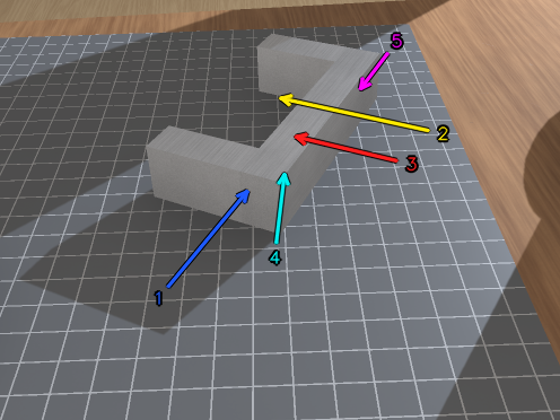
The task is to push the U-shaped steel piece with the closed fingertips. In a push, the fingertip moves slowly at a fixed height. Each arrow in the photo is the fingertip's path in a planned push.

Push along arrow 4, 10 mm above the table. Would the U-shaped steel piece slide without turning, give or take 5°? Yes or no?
Yes
